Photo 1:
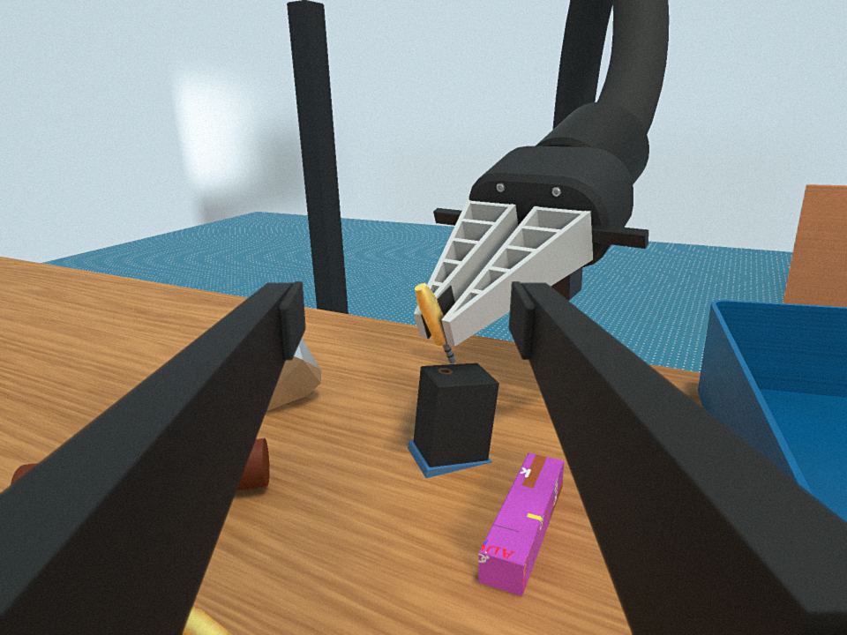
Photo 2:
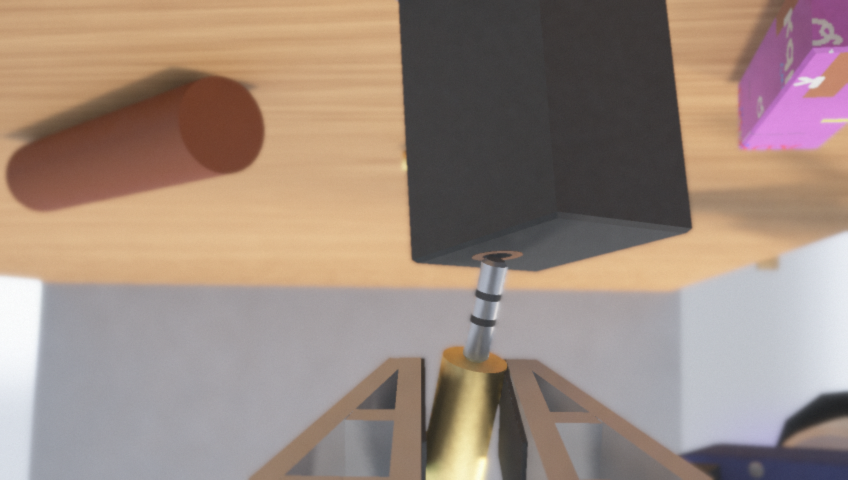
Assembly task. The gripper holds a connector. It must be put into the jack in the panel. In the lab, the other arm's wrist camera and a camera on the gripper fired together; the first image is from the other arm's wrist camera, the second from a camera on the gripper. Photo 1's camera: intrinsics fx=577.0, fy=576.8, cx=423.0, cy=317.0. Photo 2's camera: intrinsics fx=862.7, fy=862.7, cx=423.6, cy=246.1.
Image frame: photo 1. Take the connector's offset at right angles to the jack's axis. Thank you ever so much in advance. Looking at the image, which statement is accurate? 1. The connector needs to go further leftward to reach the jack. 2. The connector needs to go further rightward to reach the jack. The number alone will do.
1
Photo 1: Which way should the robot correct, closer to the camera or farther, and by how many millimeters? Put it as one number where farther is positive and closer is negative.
-7.6 mm
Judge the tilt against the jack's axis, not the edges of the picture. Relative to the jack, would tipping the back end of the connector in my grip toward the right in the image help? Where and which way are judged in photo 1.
Yes
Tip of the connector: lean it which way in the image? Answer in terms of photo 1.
Left
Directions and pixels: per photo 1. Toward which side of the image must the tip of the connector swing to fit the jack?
Left
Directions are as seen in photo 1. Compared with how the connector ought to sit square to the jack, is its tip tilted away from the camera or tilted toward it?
Away from the camera
